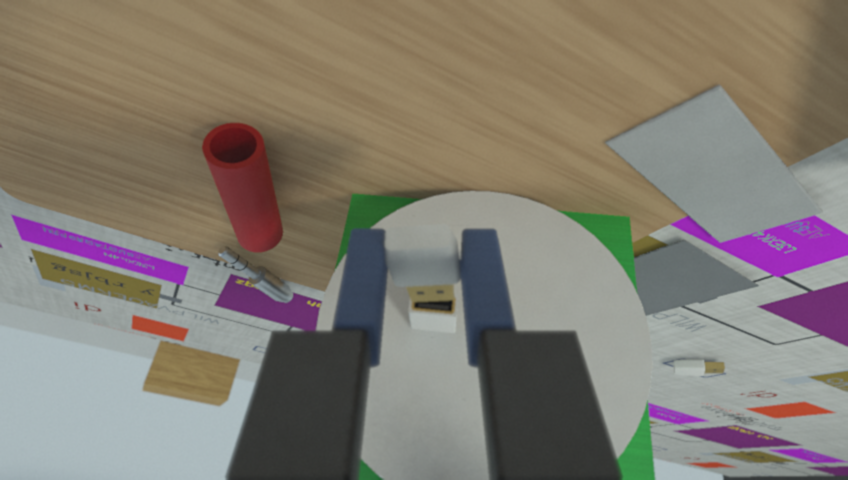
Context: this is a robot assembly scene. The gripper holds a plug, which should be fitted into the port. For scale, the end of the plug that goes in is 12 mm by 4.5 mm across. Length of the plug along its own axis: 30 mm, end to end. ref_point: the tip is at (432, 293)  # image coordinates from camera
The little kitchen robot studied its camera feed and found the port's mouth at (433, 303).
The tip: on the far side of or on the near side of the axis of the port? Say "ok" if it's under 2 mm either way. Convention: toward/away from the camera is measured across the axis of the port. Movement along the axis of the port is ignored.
near side

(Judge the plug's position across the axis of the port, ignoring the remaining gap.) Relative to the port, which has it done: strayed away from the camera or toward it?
toward

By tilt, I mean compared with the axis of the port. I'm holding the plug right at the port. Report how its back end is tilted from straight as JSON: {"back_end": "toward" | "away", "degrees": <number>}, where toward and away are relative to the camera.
{"back_end": "away", "degrees": 2.0}

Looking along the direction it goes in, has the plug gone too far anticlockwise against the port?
Yes

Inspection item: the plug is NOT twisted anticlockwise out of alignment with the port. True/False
False
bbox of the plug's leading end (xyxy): [411, 285, 454, 302]
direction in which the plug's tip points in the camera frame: [0.13, 0.52, 0.84]
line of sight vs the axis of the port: 22.5°
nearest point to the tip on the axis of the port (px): (432, 274)
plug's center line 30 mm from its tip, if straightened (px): (431, 240)
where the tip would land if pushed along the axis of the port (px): (433, 320)
